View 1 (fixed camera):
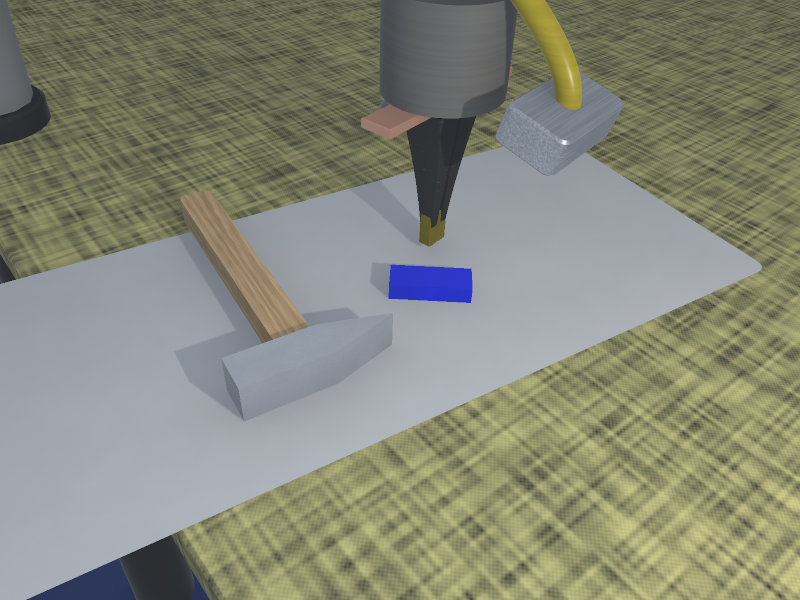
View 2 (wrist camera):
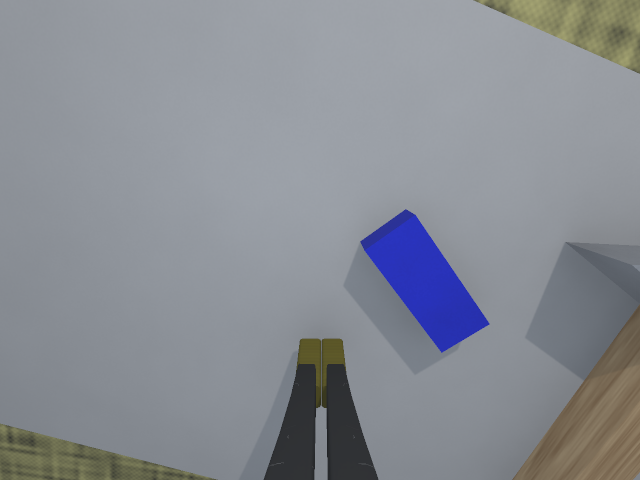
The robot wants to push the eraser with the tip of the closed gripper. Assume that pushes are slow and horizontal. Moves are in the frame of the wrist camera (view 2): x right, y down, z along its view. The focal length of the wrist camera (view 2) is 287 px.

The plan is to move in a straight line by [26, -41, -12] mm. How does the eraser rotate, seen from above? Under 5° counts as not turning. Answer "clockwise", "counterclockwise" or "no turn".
clockwise

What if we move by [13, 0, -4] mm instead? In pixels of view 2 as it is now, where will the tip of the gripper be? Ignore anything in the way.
[354, 351]

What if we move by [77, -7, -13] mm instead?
[533, 343]
